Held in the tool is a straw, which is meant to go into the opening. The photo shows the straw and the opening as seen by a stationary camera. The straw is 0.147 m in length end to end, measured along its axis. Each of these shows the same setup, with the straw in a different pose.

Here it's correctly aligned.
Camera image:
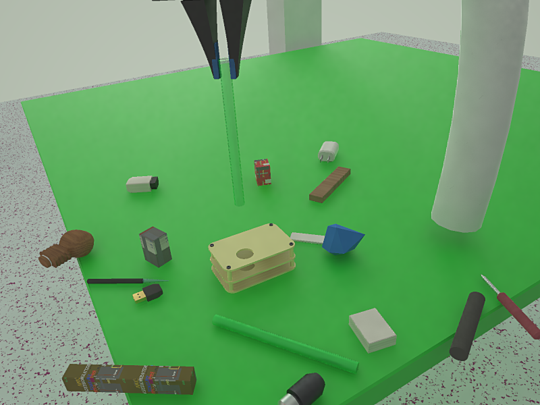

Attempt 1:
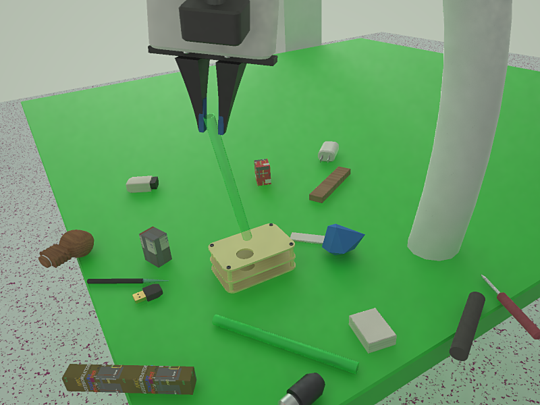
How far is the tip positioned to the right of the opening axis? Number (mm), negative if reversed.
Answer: 4.6

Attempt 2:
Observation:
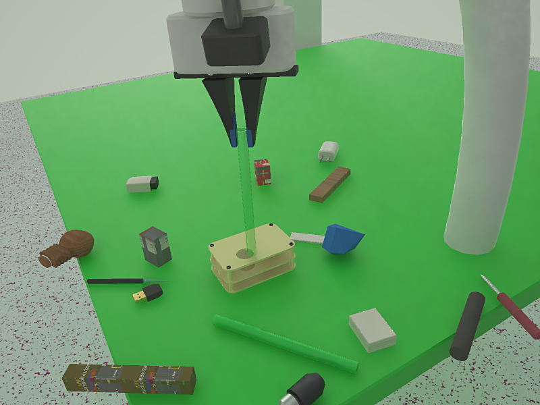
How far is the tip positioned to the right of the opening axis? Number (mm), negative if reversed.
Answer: 7.7

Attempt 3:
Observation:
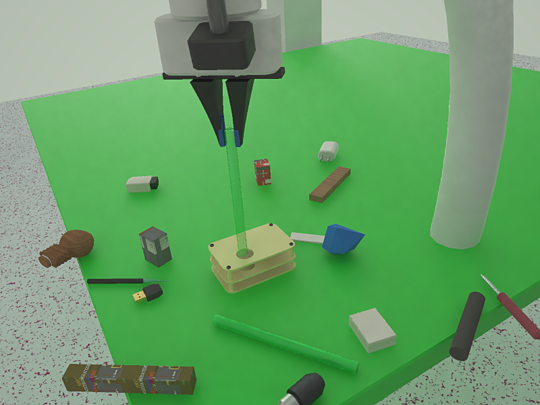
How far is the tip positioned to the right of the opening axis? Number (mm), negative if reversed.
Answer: -2.0

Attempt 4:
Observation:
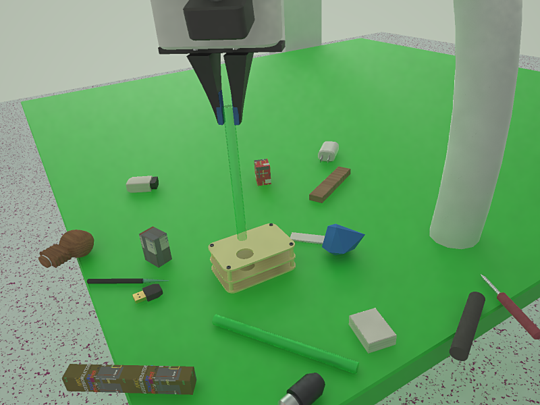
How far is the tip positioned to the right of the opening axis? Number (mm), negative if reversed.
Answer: -1.1
